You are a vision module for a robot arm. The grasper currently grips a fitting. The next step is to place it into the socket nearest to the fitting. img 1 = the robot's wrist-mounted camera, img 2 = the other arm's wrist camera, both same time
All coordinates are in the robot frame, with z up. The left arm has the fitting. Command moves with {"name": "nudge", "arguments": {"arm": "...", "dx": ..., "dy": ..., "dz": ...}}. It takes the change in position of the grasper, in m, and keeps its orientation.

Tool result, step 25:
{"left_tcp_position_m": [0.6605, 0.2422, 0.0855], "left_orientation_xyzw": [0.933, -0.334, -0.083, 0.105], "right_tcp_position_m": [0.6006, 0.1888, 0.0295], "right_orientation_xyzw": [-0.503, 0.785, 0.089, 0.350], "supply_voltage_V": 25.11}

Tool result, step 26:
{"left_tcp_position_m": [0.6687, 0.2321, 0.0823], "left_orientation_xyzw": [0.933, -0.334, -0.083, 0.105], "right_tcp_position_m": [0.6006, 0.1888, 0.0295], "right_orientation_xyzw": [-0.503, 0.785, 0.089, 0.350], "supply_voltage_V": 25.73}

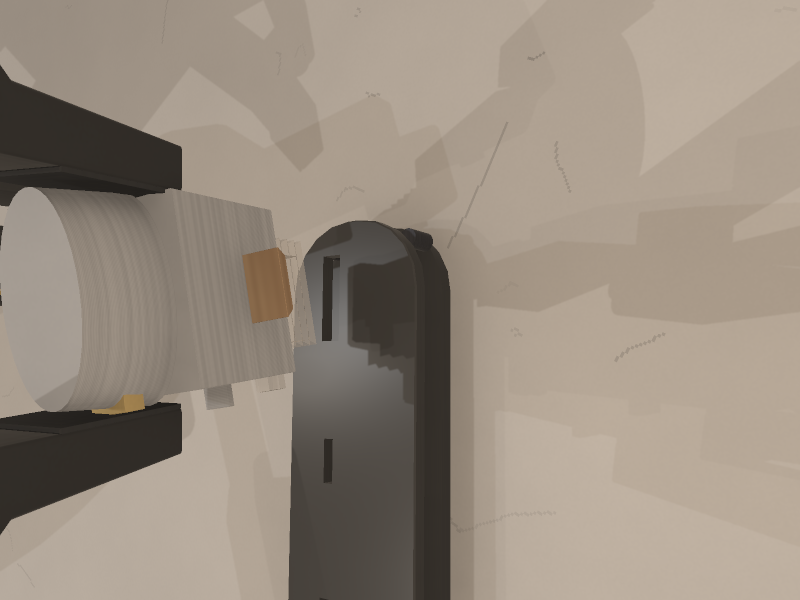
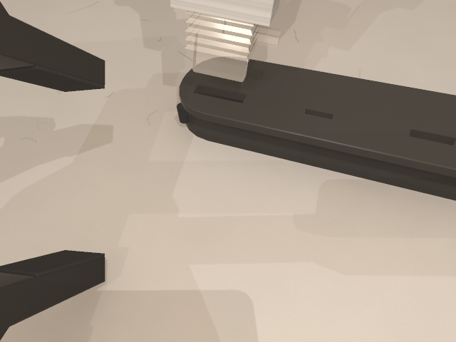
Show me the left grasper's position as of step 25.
[0.6605, 0.2422, 0.0855]
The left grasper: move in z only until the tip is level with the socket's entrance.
{"name": "nudge", "arguments": {"arm": "left", "dx": 0.0000, "dy": 0.0000, "dz": -0.0112}}
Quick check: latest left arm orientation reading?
[0.933, -0.334, -0.083, 0.105]
